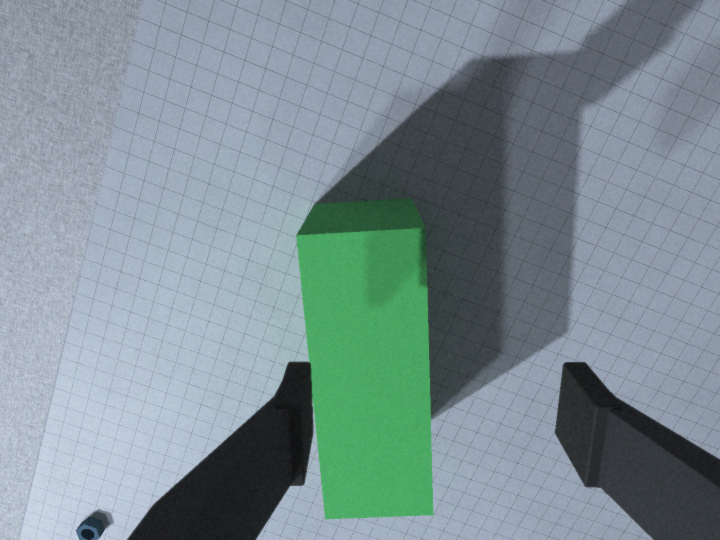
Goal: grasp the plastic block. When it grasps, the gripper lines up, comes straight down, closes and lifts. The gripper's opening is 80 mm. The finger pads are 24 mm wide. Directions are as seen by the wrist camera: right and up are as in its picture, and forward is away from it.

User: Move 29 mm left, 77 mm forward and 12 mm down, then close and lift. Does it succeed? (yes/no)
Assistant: yes

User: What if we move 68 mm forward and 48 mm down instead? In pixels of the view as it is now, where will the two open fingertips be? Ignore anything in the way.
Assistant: [326, 467] and [501, 468]

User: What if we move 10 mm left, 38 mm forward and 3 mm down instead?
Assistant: [297, 383] and [498, 384]

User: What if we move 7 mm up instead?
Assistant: [311, 375] and [557, 376]

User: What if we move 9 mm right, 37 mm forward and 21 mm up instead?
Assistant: [342, 321] and [544, 321]
